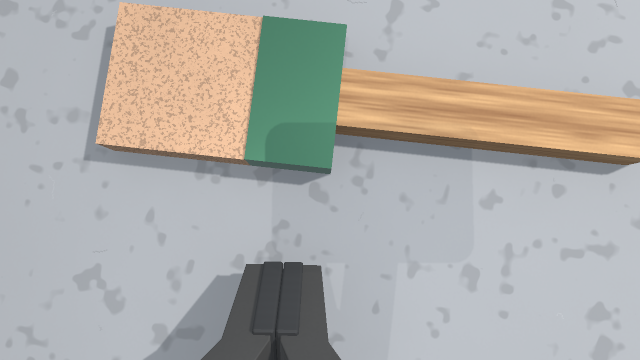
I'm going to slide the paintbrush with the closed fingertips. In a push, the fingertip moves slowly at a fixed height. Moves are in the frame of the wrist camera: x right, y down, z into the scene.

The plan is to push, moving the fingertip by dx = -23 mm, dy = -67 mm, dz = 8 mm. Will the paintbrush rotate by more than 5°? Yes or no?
Yes

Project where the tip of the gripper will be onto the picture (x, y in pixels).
(211, 70)

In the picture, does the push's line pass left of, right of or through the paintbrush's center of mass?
Left of it
